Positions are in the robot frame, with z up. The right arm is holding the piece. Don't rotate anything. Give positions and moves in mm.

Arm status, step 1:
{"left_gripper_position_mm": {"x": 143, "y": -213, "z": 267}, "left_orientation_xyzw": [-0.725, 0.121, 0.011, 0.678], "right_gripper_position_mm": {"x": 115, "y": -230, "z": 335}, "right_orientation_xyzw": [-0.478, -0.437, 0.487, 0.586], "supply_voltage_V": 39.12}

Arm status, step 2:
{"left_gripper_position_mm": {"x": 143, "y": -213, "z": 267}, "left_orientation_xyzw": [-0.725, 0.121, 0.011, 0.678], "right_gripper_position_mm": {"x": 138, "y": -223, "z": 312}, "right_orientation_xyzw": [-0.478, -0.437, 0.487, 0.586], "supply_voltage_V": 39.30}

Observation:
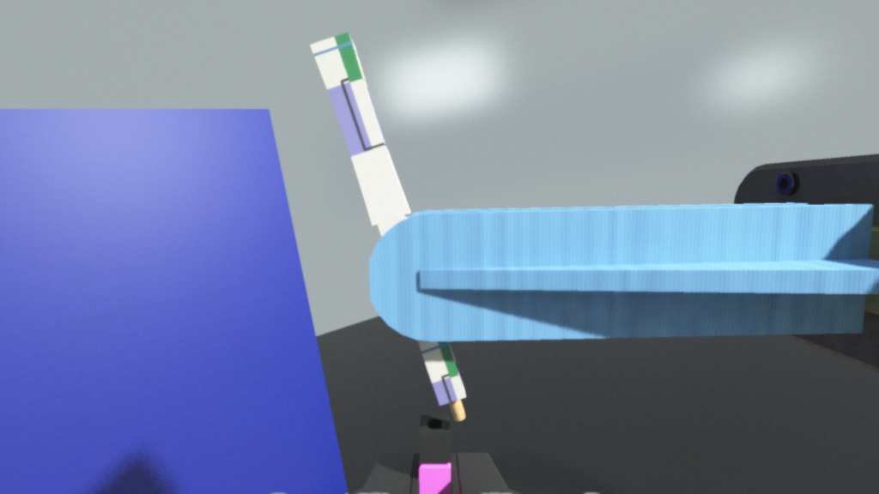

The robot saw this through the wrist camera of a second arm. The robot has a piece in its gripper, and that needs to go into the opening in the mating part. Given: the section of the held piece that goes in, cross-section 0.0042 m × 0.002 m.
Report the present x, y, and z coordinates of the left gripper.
{"x": 143, "y": -213, "z": 267}
